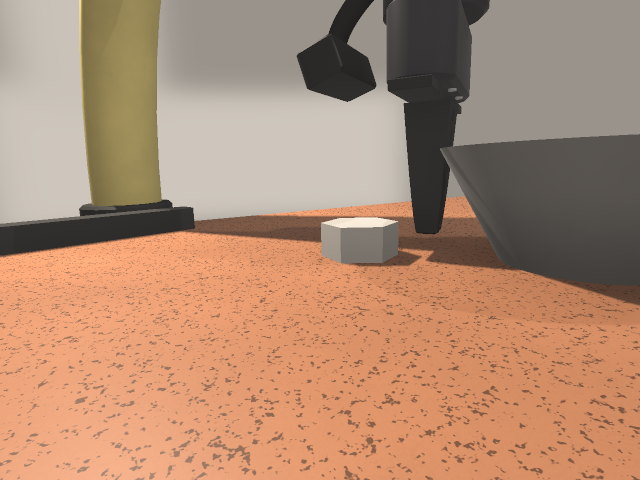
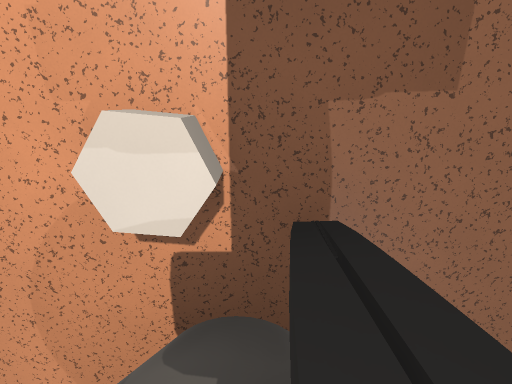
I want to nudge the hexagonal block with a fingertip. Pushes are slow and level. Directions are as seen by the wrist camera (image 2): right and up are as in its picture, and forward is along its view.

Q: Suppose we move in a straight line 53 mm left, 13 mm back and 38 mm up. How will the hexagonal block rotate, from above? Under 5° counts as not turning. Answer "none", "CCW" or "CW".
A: CCW

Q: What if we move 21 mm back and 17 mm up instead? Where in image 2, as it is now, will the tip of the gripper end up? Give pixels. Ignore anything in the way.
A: (327, 194)

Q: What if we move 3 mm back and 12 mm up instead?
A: (315, 207)
